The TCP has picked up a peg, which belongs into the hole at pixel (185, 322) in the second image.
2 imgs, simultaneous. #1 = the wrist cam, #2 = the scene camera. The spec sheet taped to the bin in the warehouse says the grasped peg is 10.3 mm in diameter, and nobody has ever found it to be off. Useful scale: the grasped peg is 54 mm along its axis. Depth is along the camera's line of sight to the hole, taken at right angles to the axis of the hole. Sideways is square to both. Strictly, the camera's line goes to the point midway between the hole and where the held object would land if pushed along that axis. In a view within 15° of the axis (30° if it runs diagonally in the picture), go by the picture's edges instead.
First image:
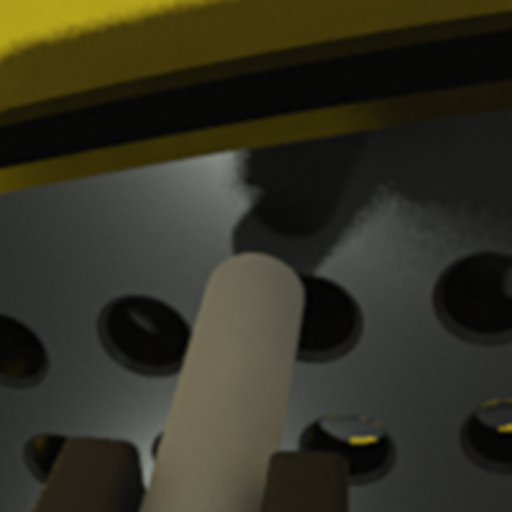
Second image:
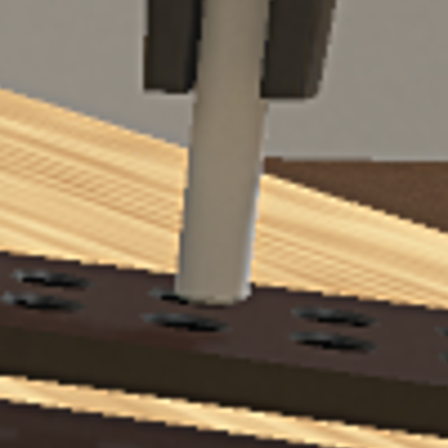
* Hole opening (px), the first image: (308, 320)
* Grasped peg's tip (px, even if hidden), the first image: (256, 289)
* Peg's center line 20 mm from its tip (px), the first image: (228, 413)

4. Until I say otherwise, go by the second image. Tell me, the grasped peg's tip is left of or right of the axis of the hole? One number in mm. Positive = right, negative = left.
3

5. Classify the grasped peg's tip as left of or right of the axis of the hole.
Right
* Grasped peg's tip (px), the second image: (210, 299)
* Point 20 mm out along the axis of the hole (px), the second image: (210, 194)

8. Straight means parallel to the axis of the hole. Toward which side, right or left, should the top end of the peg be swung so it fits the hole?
right

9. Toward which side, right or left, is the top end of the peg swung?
left
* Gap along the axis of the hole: 6 mm
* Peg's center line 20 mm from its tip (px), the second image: (224, 167)

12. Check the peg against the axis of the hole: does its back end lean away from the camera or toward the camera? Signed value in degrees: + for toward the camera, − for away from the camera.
-0.9
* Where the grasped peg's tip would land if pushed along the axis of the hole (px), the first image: (266, 262)
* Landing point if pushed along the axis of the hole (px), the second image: (203, 334)
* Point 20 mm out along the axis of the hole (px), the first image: (276, 437)

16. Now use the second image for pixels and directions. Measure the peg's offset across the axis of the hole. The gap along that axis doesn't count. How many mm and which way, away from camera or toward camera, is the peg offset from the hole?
8 mm toward the camera.

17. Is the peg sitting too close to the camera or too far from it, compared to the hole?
Too close
